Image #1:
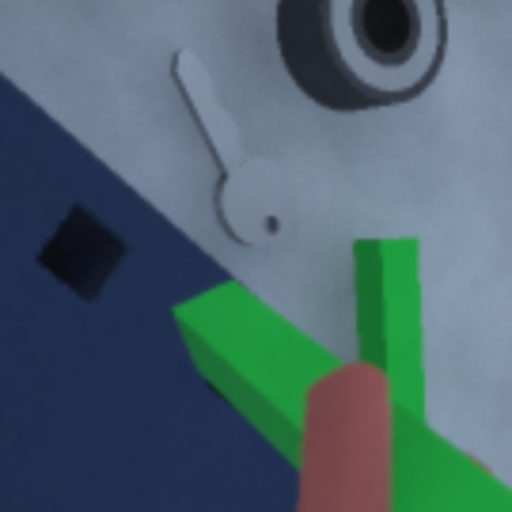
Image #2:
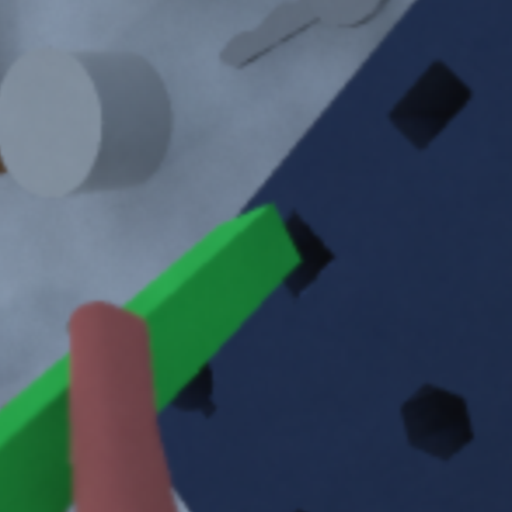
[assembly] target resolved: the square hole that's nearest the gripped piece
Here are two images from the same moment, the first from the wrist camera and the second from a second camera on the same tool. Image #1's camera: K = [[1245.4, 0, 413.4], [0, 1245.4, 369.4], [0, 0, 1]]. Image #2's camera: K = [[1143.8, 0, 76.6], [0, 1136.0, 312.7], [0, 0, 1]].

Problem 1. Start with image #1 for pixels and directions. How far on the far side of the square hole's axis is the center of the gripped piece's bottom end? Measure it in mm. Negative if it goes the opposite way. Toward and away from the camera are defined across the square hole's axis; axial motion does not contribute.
+7.8

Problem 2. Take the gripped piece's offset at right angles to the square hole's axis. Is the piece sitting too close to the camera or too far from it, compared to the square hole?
Too far

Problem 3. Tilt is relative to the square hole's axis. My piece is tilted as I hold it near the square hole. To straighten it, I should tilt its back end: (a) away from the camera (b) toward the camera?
a

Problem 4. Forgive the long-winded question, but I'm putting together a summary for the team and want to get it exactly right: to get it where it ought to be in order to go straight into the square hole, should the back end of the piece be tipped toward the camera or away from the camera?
Away

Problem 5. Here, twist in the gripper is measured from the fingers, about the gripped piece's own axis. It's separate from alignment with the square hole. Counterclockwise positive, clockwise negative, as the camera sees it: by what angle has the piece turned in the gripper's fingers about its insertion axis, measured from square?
-25°

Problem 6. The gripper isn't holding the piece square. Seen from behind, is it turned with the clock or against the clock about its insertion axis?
It's turned with the clock.

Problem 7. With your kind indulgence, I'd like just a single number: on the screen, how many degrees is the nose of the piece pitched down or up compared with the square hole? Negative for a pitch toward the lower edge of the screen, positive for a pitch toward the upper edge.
+14°

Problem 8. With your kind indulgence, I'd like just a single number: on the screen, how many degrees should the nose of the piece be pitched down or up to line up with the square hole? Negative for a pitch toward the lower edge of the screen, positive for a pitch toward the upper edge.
-14°

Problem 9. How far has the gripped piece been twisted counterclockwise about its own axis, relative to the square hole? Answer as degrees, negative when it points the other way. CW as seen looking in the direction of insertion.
-25

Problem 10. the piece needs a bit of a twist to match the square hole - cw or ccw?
ccw
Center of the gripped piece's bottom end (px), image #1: [215, 323]
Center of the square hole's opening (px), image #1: [84, 254]
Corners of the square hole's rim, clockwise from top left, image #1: [76, 203], [130, 248], [91, 304], [35, 260]
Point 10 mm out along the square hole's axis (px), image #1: [110, 253]
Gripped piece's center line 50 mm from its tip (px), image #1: [345, 438]
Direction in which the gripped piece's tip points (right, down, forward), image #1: [-0.45, -0.31, 0.84]
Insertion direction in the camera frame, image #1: [-0.63, -0.06, 0.77]
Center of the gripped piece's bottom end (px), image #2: [259, 242]
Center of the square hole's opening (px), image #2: [294, 255]
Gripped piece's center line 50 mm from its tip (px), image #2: [127, 367]
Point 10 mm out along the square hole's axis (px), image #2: [265, 261]
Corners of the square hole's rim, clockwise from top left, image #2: [293, 211], [333, 257], [295, 299], [257, 253]
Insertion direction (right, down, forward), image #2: [0.68, -0.15, 0.72]
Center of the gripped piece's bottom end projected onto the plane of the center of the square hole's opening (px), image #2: [350, 226]
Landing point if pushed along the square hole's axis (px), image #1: [126, 319]
